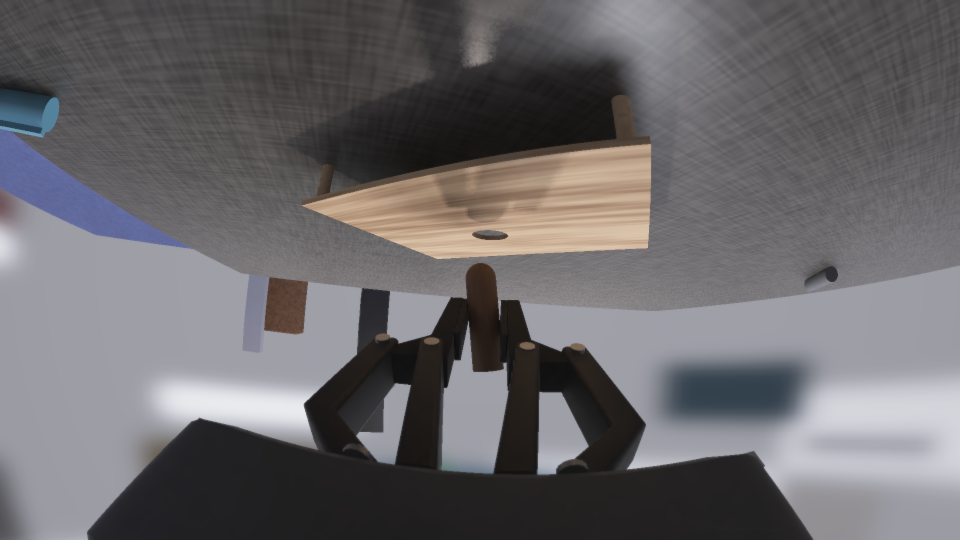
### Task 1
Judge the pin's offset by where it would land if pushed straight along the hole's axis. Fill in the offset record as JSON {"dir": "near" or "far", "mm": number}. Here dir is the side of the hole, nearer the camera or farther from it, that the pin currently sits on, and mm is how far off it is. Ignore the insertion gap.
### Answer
{"dir": "near", "mm": 5.9}
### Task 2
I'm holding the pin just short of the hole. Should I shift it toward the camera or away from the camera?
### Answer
I should shift it away from the camera.
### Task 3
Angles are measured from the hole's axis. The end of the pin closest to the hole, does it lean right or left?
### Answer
It leans left.
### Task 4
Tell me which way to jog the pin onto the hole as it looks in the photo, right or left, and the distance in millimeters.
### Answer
Right, 3.9 millimeters
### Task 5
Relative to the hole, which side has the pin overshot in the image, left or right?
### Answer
Left
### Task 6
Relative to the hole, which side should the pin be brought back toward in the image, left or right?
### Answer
Right
